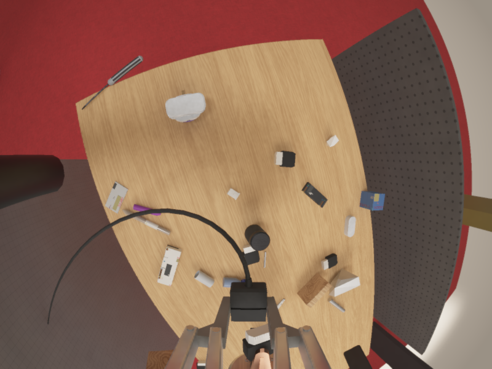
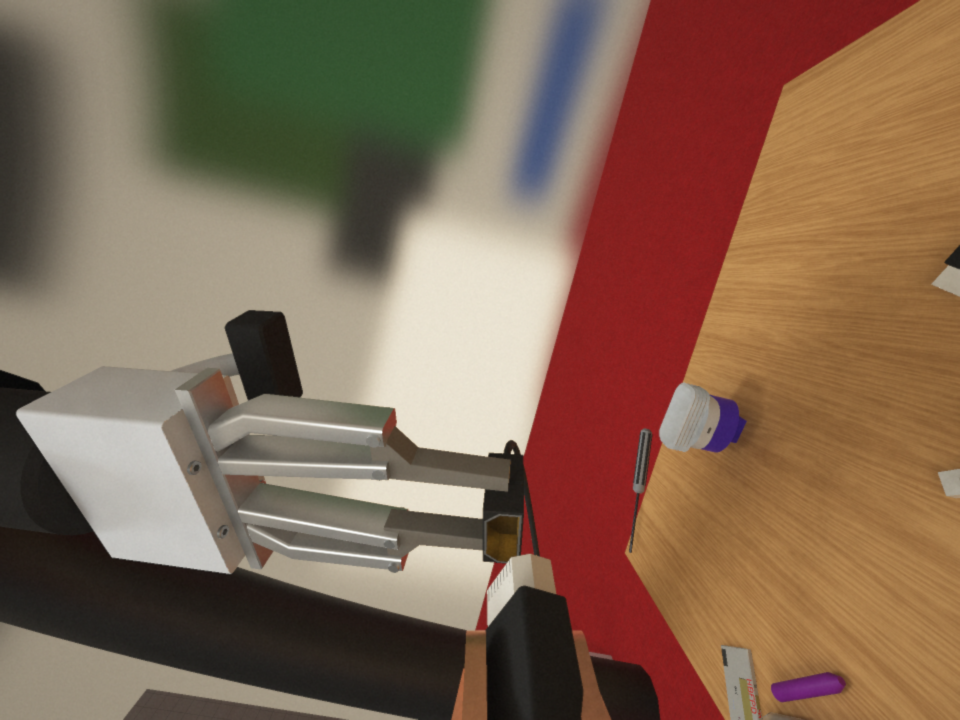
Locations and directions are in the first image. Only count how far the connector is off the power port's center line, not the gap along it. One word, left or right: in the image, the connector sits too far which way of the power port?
right
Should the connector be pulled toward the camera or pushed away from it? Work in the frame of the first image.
pulled
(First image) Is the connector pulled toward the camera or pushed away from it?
pushed
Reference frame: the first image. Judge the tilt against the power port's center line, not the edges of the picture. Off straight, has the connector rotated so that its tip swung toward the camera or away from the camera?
Toward the camera
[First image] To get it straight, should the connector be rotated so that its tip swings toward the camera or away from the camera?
Away from the camera
